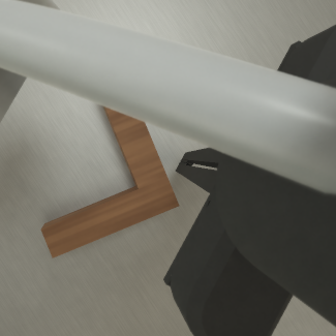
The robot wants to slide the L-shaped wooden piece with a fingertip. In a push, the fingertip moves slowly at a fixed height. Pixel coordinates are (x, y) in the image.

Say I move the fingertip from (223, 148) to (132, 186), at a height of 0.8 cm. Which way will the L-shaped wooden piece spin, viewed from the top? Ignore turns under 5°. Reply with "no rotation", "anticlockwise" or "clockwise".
clockwise
